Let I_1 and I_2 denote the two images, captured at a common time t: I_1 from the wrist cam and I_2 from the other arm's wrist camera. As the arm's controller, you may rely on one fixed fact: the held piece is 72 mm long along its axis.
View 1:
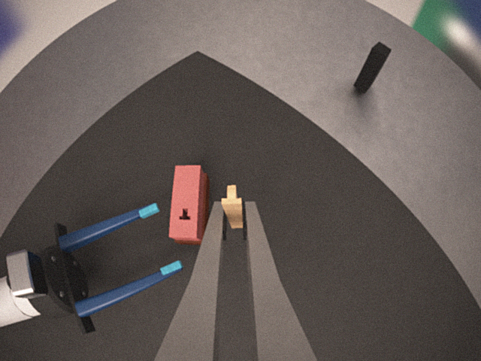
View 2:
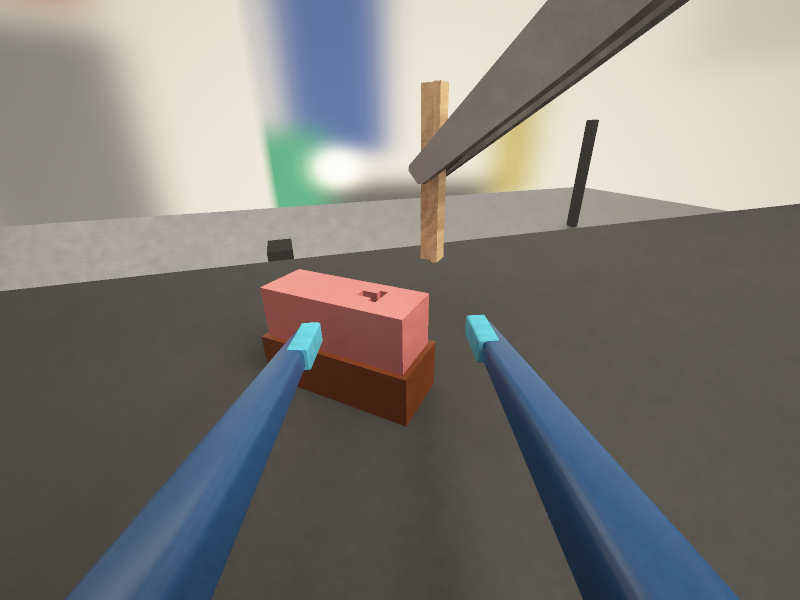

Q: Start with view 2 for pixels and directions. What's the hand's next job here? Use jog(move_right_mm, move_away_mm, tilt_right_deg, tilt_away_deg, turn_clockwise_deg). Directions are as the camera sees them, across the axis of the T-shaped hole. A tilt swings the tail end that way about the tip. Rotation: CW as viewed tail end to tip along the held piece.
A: jog(-26.0, -36.4, 1, 1, 0)
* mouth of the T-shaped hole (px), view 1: (185, 214)
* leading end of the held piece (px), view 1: (237, 222)
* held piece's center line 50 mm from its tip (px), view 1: (234, 206)
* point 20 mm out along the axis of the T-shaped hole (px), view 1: (178, 208)
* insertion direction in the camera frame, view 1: [0.02, 0.38, 0.92]
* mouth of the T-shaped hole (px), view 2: (370, 294)
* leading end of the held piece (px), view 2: (430, 258)
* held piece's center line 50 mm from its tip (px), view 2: (432, 144)
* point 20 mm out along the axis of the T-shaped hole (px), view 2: (367, 244)
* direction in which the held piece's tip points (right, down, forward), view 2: [0.02, 0.89, 0.45]
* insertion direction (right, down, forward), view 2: [0.01, 0.90, 0.43]
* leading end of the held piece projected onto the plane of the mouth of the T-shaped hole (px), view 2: (430, 262)
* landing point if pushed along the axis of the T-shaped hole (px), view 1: (237, 222)
